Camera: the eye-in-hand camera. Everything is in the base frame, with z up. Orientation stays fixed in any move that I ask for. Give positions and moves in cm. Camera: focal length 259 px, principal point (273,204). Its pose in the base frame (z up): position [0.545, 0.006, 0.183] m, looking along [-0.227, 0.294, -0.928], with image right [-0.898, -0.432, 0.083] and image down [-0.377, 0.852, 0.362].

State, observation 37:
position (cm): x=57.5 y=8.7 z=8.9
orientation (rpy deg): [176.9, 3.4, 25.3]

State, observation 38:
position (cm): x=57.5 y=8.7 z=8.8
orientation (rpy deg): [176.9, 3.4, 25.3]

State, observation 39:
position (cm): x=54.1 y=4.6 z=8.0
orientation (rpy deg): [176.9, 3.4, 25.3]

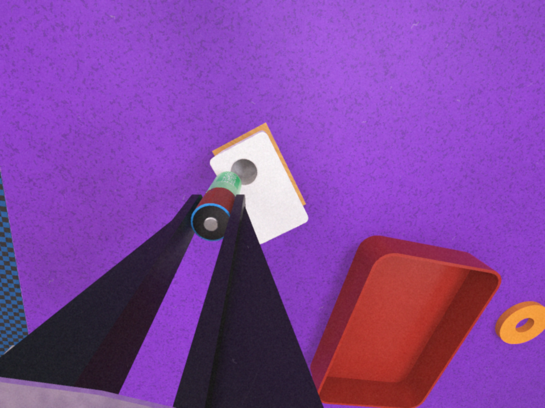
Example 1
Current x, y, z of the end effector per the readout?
x=54.1 y=4.6 z=8.0
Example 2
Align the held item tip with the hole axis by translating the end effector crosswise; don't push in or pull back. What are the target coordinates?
x=53.6 y=3.9 z=8.0
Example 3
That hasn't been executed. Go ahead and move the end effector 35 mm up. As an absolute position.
x=54.1 y=4.6 z=11.5
